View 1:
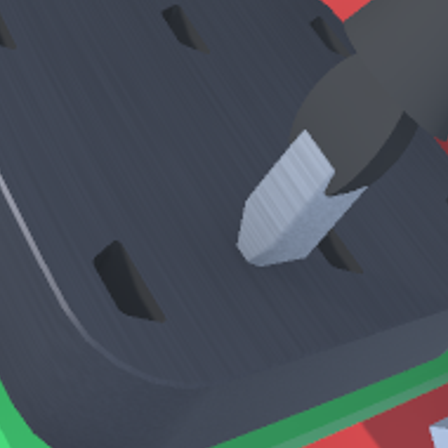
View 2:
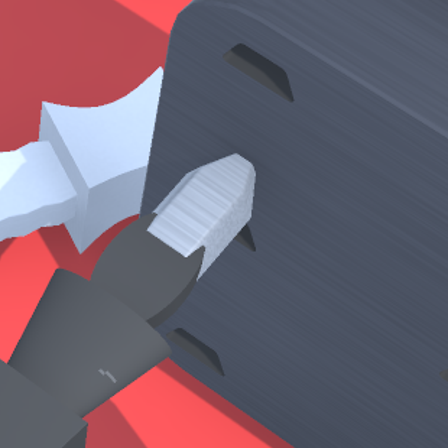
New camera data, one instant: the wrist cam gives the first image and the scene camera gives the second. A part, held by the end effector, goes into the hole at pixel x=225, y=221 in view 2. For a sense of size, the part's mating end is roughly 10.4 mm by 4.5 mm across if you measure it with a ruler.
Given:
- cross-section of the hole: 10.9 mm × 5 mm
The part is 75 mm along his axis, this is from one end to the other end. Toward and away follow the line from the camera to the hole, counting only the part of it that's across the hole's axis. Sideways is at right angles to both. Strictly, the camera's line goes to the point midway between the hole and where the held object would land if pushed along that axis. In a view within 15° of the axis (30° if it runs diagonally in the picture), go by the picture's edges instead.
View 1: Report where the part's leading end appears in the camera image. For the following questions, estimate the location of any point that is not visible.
(247, 253)

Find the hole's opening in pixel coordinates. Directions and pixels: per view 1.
(329, 243)

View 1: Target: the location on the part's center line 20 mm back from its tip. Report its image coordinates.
(347, 132)

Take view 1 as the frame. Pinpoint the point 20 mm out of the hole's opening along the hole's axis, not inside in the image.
(418, 135)

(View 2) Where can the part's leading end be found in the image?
(243, 161)

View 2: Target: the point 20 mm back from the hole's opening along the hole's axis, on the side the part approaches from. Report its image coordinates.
(136, 315)

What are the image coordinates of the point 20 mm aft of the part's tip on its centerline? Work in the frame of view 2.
(151, 267)

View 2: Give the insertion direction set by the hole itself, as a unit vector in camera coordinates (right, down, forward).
[0.63, -0.61, 0.48]

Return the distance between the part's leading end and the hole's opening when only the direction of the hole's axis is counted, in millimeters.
0.2

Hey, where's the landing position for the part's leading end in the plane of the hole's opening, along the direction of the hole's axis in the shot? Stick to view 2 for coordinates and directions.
(244, 160)

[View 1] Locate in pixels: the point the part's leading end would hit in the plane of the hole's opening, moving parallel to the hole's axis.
(246, 254)

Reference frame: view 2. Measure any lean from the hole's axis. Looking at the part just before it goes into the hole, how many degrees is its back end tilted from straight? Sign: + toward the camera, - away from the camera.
-5°

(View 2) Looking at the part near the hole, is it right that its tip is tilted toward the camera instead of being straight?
Yes

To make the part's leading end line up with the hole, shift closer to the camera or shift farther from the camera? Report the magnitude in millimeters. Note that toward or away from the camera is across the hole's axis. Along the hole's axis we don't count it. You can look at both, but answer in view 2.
13.9 mm farther

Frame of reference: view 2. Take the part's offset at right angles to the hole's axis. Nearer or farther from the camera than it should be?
nearer
